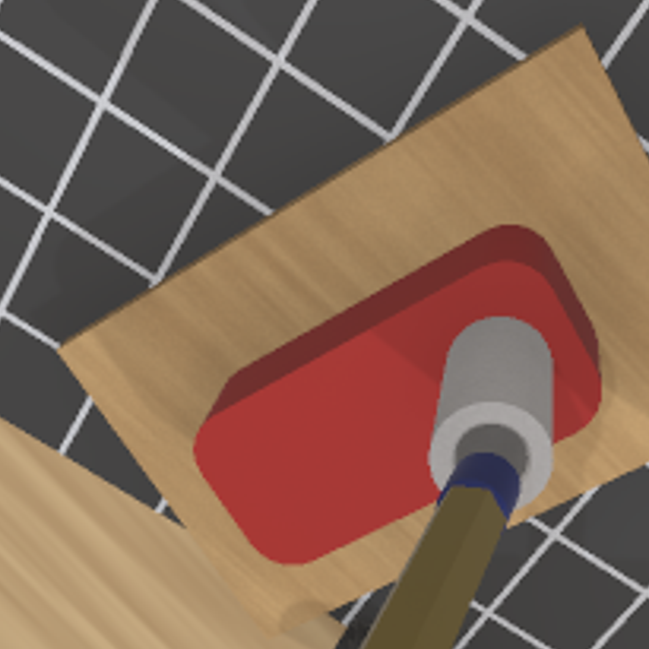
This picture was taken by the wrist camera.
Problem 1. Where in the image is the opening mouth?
[490, 459]
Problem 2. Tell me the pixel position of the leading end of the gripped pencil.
[487, 481]
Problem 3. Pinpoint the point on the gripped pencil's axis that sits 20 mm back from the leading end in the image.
[454, 547]
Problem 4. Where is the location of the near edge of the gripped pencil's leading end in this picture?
[489, 456]
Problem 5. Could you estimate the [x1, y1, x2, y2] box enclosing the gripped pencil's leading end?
[459, 455, 514, 507]
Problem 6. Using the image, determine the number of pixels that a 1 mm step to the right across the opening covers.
6.9
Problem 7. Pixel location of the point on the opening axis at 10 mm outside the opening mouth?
[488, 490]
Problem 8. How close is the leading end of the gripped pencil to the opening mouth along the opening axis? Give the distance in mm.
9.0 mm
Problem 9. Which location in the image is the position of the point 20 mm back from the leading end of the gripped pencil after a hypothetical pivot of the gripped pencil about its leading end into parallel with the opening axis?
[480, 551]
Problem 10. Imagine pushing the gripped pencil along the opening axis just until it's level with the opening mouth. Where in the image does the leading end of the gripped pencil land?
[489, 454]
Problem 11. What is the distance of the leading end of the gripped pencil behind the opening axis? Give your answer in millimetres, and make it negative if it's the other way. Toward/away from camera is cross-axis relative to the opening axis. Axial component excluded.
-0.8
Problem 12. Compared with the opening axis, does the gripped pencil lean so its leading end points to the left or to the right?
right
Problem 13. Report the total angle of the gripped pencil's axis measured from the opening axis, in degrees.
9°
